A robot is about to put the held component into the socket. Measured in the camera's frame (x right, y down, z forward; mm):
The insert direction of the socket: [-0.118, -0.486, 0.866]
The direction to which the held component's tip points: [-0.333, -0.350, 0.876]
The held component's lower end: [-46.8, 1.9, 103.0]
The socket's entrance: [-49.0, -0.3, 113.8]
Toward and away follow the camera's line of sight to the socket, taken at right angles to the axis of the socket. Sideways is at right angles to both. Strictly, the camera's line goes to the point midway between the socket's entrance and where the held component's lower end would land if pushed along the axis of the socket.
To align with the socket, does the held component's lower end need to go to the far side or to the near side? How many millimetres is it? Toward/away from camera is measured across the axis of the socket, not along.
far side, 3 mm

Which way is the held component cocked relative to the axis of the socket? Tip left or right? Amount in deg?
left, 6°

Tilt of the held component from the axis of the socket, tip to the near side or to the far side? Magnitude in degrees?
far side, 13°
